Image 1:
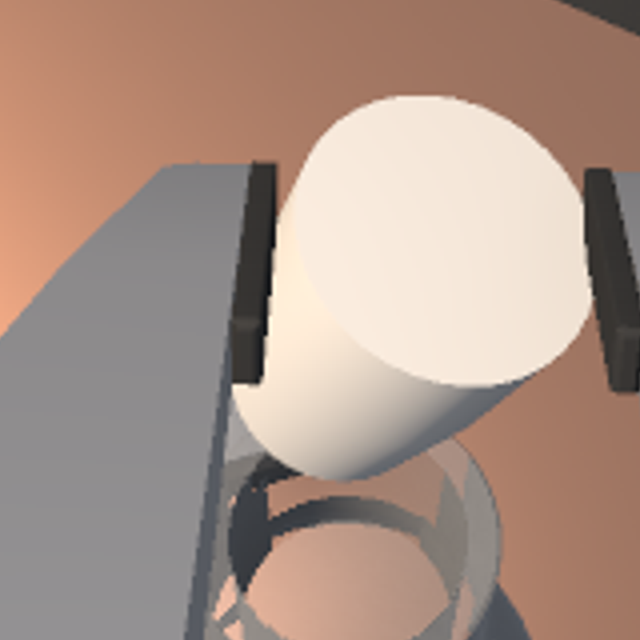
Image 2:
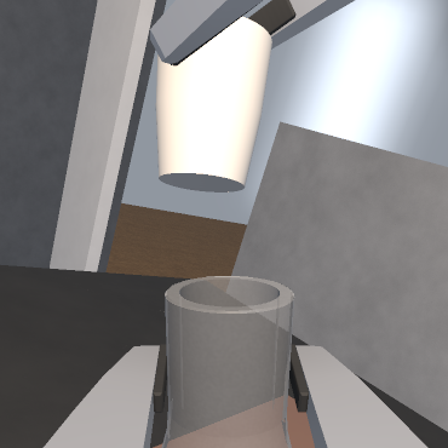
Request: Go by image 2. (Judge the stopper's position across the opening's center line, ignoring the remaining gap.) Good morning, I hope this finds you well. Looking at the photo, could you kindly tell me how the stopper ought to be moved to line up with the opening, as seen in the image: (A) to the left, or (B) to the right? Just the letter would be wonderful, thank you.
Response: B

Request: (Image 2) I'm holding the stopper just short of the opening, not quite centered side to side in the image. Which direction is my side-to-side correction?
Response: Rightward.

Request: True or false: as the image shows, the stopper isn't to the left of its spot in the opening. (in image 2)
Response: False

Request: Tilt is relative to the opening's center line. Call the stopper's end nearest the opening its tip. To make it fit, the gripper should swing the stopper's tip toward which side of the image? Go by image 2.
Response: Right

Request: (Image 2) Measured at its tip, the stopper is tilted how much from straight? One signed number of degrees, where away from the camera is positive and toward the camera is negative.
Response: -16.3°

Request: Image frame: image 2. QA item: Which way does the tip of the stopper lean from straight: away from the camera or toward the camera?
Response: The tip leans 16.3° toward the camera.
